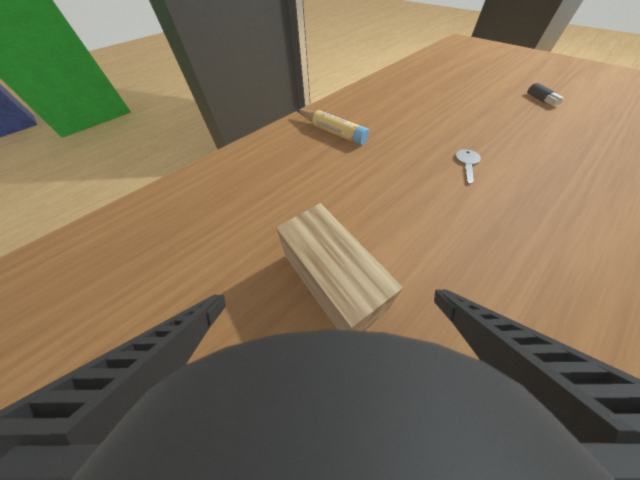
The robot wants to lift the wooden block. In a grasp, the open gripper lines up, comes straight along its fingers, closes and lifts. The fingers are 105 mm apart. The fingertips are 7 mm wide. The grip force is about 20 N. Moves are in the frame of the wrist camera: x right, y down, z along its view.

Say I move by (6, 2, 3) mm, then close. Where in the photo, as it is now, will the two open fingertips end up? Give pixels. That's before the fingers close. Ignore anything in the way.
(238, 302) and (442, 298)

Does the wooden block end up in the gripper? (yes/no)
no

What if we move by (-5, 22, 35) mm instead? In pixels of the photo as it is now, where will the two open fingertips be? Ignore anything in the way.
(239, 319) and (399, 315)

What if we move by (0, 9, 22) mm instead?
(240, 305) and (415, 302)

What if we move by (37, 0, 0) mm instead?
(297, 300) and (508, 295)

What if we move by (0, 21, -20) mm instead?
(206, 362) and (458, 358)

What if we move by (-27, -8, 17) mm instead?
(191, 279) and (371, 274)

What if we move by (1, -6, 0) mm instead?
(227, 288) and (435, 283)

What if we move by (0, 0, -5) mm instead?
(221, 303) and (439, 298)
